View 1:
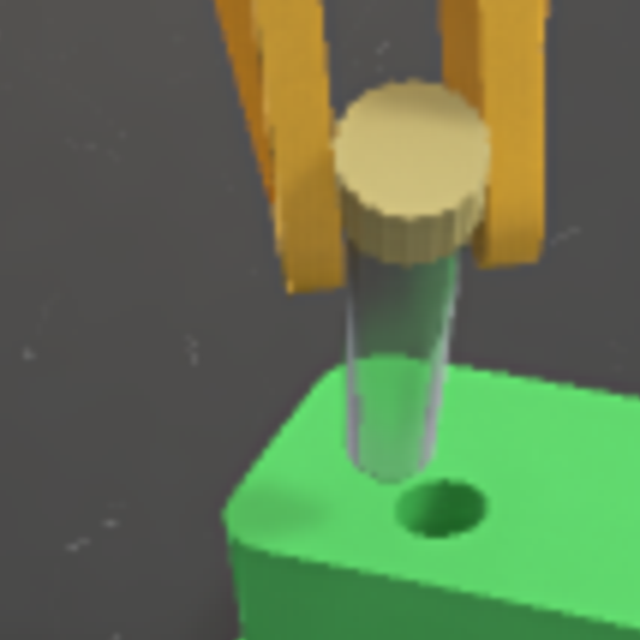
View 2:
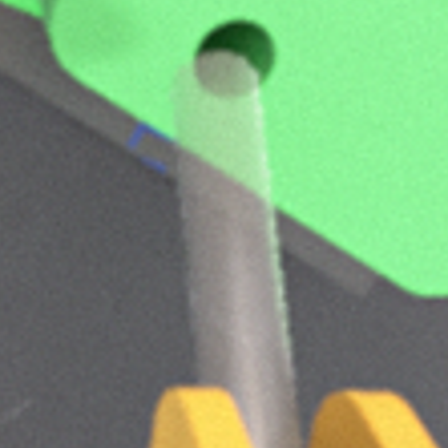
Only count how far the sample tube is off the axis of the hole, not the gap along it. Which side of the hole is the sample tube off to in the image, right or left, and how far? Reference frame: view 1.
Left, 5.1 mm
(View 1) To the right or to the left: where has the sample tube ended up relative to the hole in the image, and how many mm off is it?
To the left, 5.1 mm
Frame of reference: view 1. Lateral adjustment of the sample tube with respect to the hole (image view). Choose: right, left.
Right
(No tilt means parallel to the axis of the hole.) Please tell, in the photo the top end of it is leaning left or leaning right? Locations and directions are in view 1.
right
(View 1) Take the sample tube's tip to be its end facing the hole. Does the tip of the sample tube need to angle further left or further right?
Further right
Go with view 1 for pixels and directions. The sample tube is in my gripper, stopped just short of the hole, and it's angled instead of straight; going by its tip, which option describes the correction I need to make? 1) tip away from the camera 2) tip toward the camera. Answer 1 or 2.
2
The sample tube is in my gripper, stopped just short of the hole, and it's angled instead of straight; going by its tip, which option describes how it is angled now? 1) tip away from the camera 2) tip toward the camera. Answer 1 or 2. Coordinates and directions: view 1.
1
